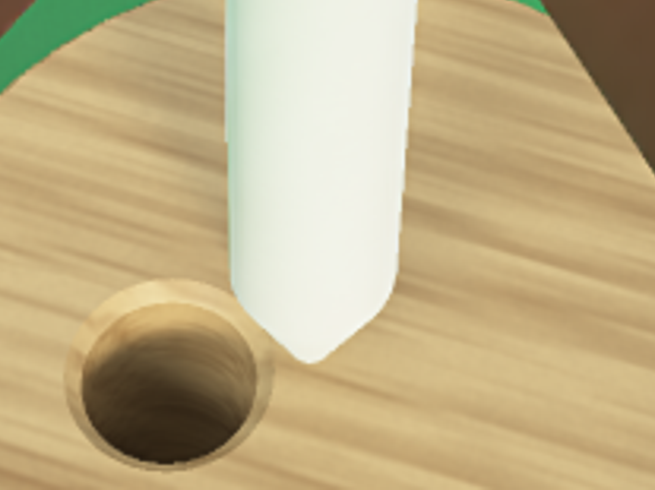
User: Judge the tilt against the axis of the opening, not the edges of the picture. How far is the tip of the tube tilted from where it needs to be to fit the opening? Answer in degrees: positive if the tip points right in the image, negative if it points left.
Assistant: +2°
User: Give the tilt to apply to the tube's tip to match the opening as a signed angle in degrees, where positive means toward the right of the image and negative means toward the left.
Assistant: -2°
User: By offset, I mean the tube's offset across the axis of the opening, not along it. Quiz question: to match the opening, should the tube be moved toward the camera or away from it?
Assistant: Toward it
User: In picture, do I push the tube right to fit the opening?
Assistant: No
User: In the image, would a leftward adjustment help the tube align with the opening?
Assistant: Yes
